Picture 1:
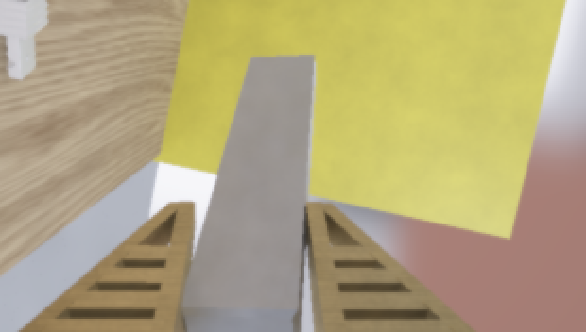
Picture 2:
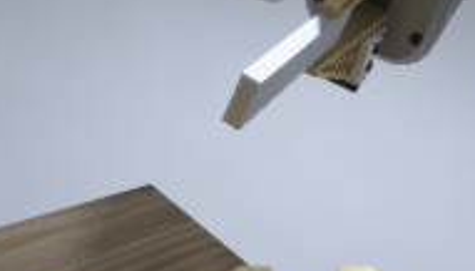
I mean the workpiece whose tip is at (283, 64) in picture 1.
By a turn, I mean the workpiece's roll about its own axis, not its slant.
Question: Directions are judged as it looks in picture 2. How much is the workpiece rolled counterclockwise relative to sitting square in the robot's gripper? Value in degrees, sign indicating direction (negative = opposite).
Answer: -7
